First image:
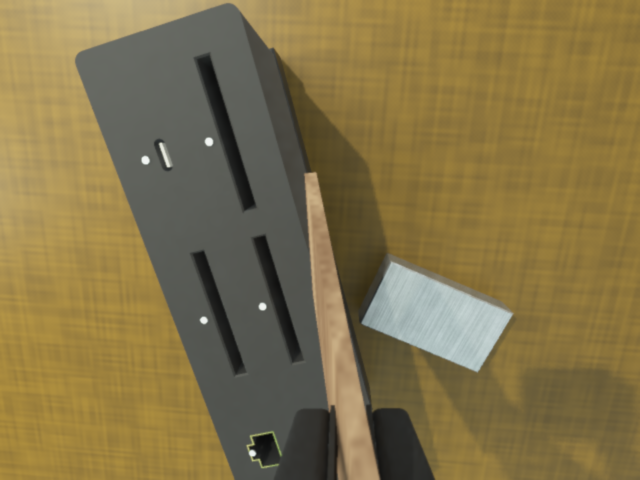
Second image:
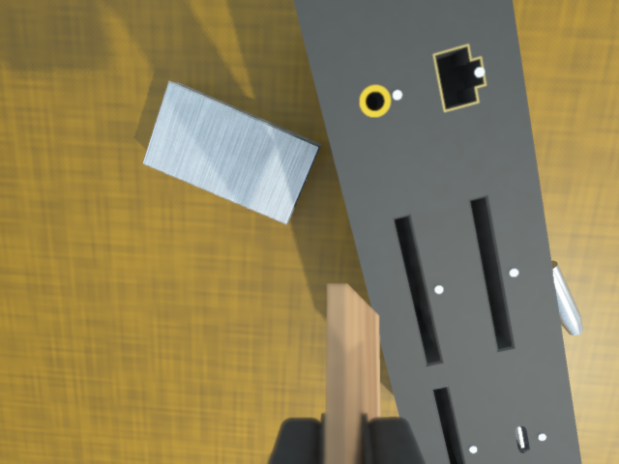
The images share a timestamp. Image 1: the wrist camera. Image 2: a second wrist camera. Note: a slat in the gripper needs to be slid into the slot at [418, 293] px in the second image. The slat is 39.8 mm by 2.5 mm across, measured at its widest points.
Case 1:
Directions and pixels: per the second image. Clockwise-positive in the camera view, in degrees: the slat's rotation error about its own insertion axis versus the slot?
12°
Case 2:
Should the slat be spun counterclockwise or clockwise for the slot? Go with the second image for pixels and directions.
Counterclockwise
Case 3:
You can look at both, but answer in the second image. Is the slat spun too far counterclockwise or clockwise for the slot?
Clockwise
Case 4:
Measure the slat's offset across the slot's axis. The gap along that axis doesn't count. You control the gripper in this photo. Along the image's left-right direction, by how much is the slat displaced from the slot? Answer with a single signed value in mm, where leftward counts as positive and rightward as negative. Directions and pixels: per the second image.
+17.3 mm
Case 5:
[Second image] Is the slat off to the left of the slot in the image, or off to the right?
It's off to the left.
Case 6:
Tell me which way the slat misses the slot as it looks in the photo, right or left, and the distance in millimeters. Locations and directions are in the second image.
Left, 17.3 millimeters
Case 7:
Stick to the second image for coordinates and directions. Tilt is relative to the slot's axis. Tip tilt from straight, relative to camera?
30° away from the camera.
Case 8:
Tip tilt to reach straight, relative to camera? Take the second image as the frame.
30° toward the camera.
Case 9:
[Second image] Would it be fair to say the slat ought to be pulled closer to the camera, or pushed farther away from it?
pulled
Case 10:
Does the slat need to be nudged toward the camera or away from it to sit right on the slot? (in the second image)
Toward it
